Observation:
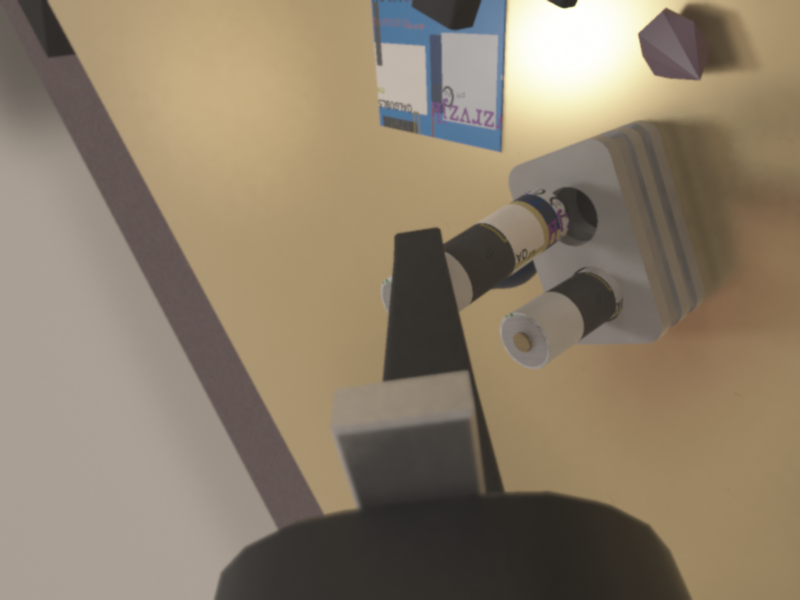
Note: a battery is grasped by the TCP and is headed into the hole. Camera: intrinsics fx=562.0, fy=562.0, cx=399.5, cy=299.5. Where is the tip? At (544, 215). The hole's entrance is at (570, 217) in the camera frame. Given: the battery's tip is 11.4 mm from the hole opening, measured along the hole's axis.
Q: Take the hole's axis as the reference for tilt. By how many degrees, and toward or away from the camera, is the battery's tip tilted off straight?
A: 3.8 degrees, toward the camera.
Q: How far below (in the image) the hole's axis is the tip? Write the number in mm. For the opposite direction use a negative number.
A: -5
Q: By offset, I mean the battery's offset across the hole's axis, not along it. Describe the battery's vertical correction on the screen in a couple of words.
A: Move it down
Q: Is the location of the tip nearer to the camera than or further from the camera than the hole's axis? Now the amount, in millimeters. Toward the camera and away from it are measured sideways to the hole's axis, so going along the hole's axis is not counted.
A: 1 mm further
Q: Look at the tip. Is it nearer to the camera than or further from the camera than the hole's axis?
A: Further
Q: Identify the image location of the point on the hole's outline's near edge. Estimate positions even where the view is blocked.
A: (594, 205)
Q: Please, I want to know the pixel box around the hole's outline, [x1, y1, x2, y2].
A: [544, 187, 597, 246]
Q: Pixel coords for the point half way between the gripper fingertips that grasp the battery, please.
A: (426, 287)
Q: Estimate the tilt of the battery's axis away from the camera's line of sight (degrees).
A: 44.3
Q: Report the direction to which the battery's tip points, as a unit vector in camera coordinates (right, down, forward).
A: [0.73, -0.48, 0.49]
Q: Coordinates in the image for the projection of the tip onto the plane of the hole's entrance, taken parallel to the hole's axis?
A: (562, 206)
